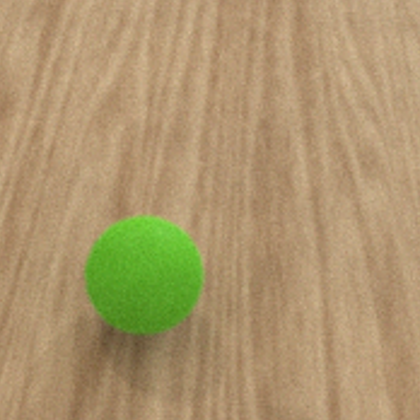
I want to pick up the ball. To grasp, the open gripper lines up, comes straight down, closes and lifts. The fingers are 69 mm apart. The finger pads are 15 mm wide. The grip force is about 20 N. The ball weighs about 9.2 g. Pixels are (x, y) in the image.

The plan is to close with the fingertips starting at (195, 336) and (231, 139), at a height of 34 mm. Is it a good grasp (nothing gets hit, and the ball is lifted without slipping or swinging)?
No
